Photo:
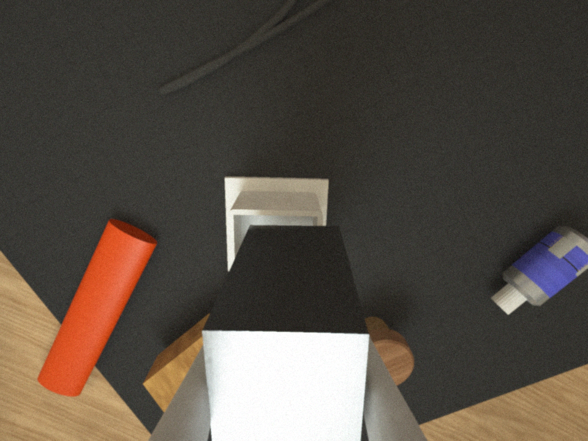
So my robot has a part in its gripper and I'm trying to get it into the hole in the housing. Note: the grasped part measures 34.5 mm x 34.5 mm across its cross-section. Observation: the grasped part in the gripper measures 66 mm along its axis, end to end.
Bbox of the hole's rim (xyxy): [233, 214, 317, 290]
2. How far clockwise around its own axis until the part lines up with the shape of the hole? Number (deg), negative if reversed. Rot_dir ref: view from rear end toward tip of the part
1
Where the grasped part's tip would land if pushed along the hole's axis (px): (293, 255)
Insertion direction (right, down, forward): [-0.01, -0.31, 0.95]
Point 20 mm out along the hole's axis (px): (273, 276)
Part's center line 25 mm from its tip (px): (292, 299)
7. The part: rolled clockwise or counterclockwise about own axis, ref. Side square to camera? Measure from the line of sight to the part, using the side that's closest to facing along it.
Counterclockwise
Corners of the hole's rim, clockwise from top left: (233, 214), (317, 216), (313, 290), (235, 289)
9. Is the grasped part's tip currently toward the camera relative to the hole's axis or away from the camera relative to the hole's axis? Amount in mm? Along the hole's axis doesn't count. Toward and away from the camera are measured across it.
0.1 mm away
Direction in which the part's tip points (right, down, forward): [0.03, -0.31, 0.95]
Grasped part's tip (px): (294, 265)
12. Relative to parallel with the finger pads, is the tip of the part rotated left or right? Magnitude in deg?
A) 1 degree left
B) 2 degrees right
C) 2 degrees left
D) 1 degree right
B
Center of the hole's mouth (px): (275, 254)
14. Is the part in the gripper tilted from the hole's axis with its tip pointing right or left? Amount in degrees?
2 degrees right
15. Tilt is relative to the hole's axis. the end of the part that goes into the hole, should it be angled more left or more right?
left
